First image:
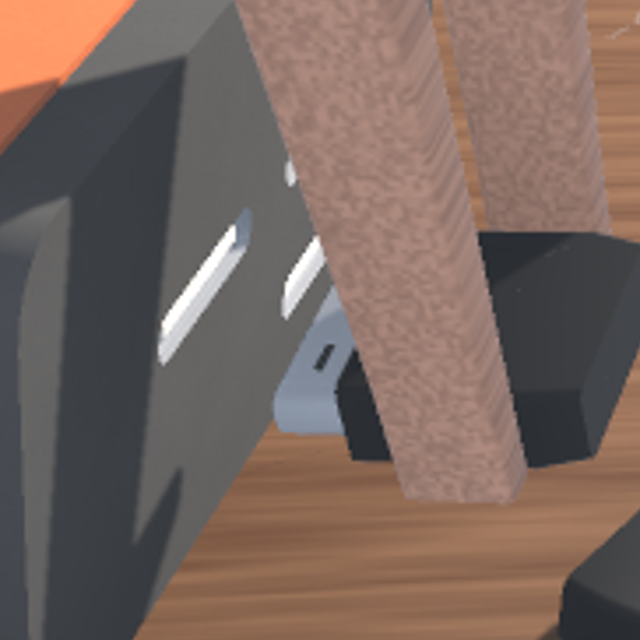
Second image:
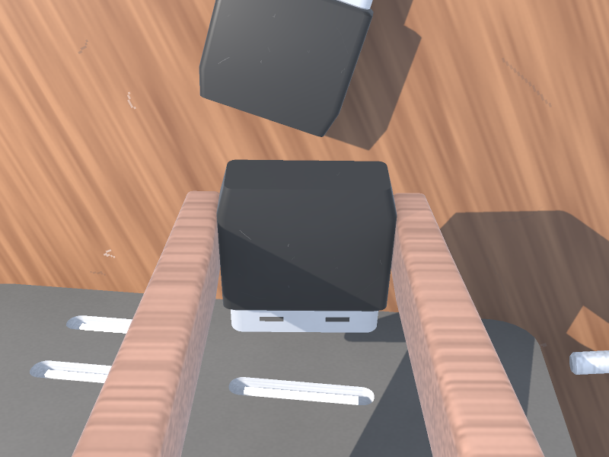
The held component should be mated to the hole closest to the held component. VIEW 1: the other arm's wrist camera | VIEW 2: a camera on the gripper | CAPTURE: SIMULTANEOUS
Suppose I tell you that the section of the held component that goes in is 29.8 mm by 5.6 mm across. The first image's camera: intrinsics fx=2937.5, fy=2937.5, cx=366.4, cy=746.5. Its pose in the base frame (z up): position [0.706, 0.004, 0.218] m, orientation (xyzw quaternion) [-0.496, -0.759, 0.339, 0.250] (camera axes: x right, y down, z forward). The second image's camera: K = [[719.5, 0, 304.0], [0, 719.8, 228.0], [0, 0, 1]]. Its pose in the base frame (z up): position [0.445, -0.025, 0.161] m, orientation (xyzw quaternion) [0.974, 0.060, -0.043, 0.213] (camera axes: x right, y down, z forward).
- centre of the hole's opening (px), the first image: (206, 283)
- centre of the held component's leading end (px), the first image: (316, 341)
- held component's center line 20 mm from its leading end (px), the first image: (481, 345)
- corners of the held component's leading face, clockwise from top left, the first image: (351, 246), (361, 286), (280, 441), (269, 401)
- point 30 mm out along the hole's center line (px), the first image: (456, 336)
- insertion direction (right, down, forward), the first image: [-0.95, -0.23, 0.21]
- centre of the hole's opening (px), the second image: (301, 390)
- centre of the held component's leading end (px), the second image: (304, 323)
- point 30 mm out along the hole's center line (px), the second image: (303, 261)
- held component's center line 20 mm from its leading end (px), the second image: (305, 246)
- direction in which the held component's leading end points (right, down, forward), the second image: [-0.02, 0.80, 0.60]
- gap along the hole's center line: 1.35 cm
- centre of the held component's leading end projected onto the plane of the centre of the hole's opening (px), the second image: (302, 377)
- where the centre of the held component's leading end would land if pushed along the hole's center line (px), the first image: (206, 318)
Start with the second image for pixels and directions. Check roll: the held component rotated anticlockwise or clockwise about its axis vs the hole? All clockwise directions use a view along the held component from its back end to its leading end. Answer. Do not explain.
anticlockwise
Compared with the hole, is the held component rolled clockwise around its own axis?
no
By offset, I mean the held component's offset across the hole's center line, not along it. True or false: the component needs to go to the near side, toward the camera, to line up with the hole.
True
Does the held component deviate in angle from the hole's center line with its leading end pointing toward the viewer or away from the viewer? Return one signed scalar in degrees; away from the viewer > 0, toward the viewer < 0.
13
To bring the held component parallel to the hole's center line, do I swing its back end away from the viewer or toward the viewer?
away
